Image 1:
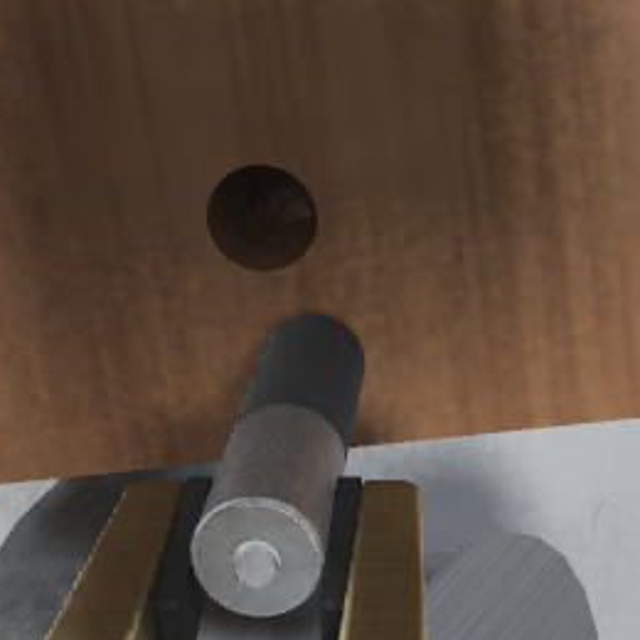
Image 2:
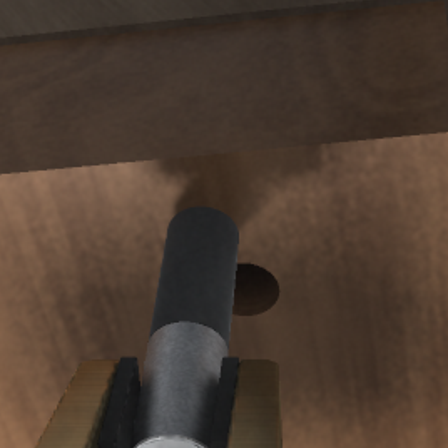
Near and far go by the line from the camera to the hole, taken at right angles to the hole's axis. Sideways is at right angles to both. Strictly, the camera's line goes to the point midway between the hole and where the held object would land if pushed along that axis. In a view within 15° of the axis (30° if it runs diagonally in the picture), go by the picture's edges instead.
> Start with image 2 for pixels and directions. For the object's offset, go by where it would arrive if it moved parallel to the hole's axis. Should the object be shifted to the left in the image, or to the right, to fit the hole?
It should be shifted to the right.

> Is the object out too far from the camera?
No
